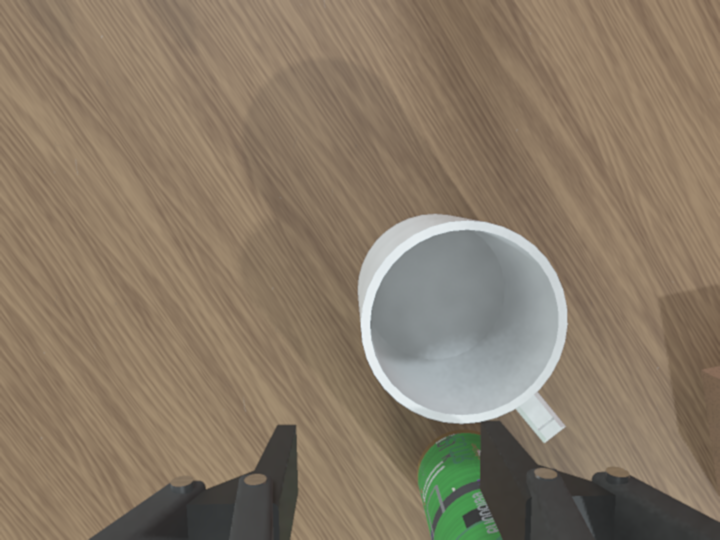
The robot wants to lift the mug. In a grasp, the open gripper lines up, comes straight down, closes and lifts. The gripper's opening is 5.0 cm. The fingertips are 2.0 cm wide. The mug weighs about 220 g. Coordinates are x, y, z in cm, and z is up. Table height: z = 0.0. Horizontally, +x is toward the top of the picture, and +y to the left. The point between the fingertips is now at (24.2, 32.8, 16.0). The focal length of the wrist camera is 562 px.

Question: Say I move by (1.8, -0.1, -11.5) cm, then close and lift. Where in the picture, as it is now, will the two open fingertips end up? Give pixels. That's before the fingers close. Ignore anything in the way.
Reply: (320, 310) and (426, 309)

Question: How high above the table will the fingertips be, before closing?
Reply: 4.5 cm

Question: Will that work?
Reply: Yes
